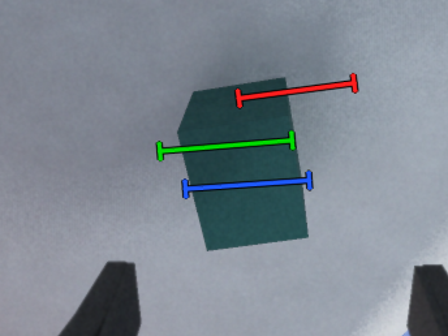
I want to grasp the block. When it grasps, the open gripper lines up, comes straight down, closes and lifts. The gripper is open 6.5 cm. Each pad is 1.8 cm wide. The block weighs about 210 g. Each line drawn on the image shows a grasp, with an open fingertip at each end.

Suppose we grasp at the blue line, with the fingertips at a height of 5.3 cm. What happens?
It's held firmly, and lifts cleanly.
